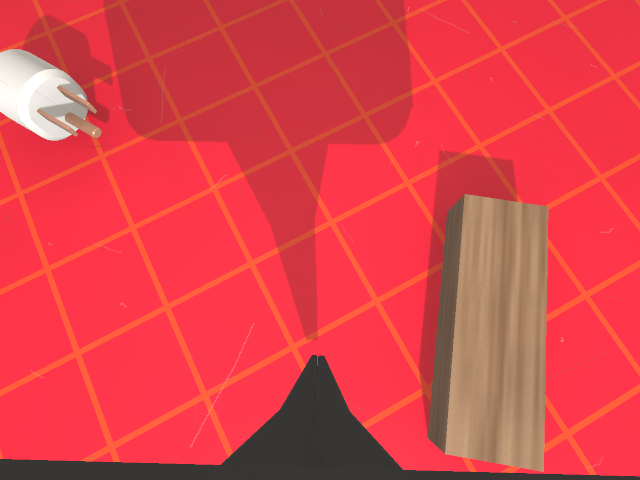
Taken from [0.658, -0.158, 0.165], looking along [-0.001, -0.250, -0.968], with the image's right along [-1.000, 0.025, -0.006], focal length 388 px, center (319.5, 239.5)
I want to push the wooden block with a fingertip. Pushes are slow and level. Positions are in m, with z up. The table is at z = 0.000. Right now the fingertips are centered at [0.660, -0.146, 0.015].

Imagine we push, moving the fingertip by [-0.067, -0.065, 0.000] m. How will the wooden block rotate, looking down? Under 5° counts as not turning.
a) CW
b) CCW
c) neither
a
